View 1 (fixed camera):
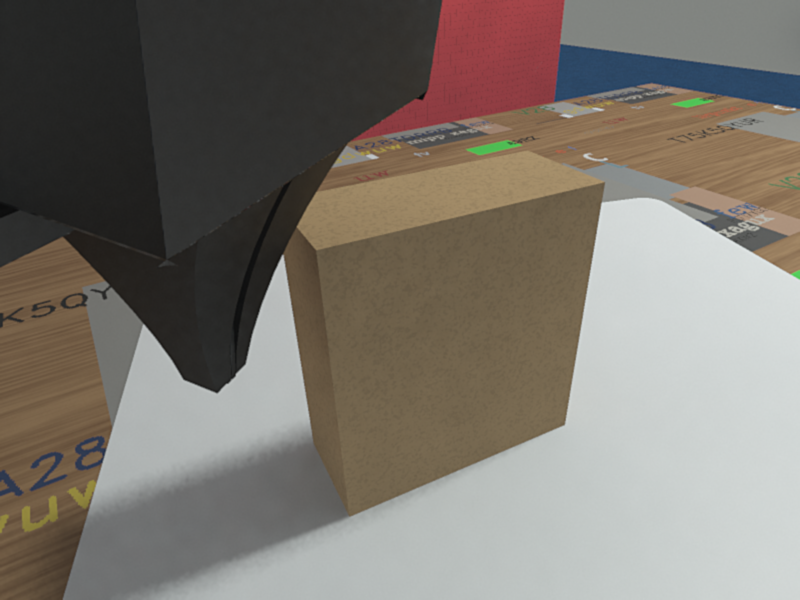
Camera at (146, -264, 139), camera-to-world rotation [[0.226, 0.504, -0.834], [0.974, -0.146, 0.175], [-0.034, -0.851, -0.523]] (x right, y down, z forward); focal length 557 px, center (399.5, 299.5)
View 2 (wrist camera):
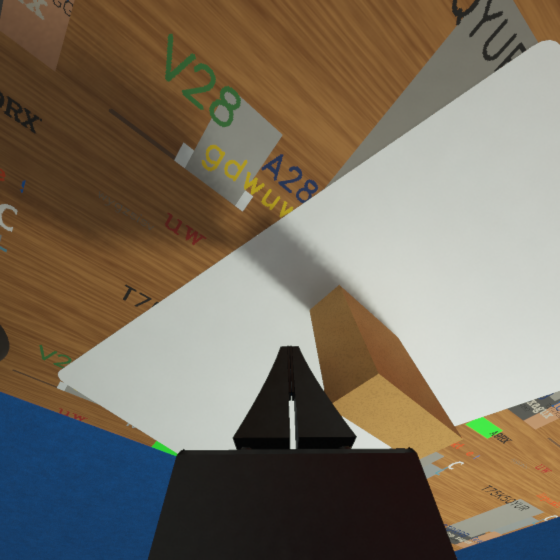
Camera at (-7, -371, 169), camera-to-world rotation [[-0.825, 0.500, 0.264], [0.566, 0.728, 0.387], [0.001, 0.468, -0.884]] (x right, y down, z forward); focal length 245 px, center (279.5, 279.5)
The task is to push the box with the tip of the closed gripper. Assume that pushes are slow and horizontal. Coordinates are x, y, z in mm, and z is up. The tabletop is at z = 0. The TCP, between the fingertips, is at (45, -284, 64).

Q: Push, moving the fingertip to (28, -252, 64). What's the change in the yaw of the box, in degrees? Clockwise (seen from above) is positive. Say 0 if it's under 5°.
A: 0

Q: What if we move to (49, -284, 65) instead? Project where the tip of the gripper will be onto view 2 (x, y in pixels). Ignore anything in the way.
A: (284, 354)

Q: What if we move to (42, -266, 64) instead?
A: (311, 366)

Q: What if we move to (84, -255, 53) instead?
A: (265, 388)

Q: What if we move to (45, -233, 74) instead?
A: (336, 413)
